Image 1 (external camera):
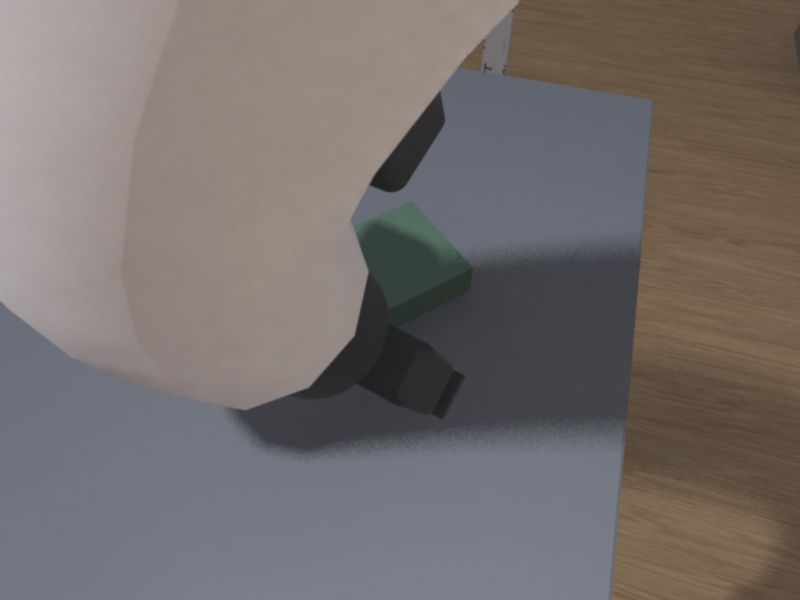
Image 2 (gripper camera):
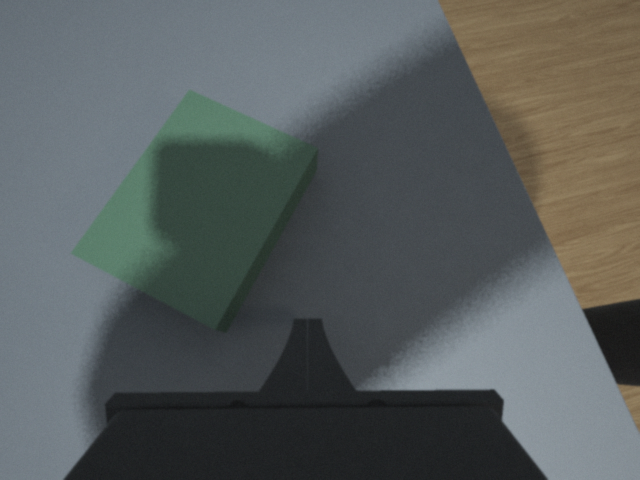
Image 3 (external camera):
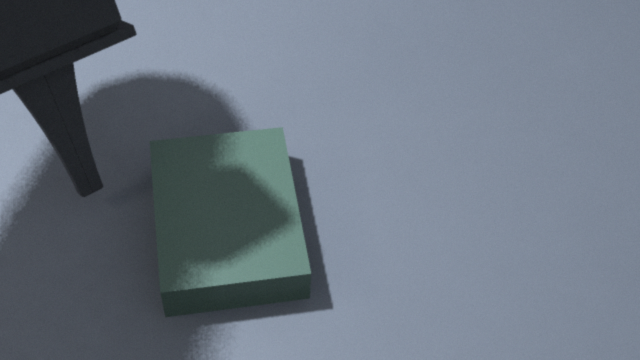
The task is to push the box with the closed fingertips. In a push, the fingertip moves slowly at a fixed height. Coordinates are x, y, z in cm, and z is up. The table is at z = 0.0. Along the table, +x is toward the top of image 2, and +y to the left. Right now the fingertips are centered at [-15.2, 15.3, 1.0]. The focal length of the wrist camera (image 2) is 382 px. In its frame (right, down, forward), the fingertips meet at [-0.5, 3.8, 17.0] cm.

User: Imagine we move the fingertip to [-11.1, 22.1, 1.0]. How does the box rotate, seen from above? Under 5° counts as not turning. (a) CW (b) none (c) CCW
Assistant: a
